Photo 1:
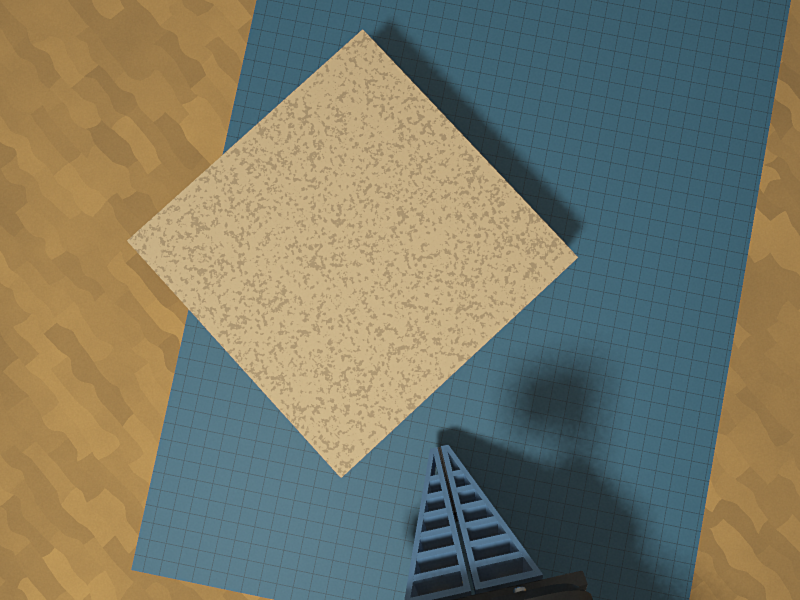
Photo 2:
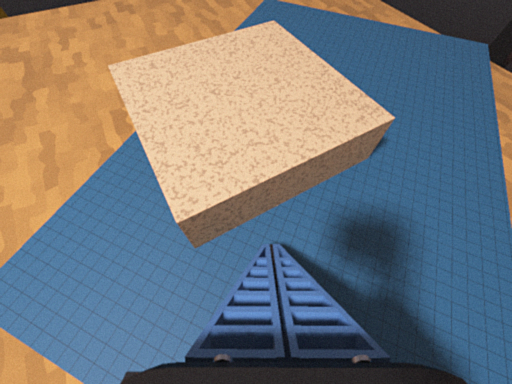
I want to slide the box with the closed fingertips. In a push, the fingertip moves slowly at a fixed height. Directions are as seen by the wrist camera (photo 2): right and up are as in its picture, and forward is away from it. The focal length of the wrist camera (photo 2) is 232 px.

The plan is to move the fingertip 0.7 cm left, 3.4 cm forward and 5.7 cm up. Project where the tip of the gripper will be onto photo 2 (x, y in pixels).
(257, 159)

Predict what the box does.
It slides along with almost no turn.
